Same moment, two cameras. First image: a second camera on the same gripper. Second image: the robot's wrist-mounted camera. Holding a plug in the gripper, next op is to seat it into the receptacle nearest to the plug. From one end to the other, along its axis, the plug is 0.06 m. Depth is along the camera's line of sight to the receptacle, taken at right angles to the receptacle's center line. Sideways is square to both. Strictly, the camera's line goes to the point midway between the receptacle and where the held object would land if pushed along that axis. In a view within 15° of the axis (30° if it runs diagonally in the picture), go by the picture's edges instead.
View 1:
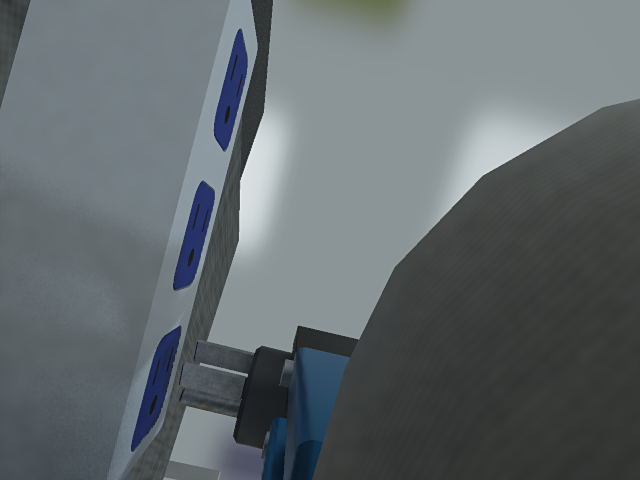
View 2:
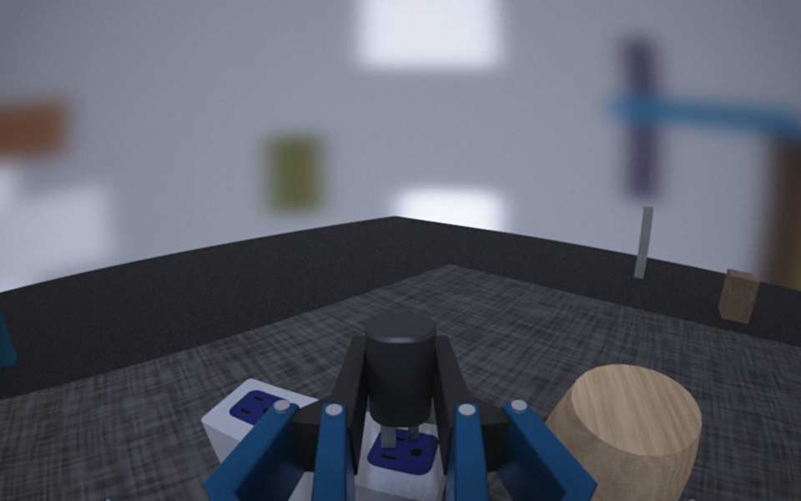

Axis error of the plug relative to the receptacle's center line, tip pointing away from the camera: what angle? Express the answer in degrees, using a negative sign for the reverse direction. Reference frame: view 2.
1
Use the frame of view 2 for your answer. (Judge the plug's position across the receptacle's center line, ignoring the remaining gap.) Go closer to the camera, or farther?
Closer.
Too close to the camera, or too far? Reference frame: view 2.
Too far.
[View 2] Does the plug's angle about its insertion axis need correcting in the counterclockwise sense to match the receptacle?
No.
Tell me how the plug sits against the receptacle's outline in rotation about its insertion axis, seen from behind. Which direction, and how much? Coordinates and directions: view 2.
Counterclockwise, 16 degrees
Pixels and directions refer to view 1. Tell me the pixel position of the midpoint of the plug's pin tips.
(185, 377)
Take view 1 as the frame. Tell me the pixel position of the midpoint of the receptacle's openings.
(158, 383)
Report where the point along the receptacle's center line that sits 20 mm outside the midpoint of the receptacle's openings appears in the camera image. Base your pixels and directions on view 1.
(231, 399)
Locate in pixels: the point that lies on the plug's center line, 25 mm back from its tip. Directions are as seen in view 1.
(273, 398)
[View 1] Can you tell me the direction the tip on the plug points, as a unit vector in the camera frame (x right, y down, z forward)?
[-0.97, -0.24, -0.04]
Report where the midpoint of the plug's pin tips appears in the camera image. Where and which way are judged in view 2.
(400, 436)
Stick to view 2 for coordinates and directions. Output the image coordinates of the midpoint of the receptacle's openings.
(403, 449)
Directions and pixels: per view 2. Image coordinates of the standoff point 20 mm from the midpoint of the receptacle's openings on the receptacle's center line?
(404, 420)
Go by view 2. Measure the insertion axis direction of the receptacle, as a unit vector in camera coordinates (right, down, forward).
[0.00, 0.97, 0.24]
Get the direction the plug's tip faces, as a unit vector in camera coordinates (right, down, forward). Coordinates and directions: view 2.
[0.00, 0.96, 0.27]
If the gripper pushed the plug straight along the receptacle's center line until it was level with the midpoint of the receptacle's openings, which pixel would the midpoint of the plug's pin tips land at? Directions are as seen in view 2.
(400, 445)
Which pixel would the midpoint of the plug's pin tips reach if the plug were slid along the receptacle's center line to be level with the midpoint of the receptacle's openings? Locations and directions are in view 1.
(163, 372)
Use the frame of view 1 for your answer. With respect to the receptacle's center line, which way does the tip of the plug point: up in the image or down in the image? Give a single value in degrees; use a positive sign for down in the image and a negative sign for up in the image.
-1
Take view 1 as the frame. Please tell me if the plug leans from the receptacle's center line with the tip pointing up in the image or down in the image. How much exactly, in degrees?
Up, 1°
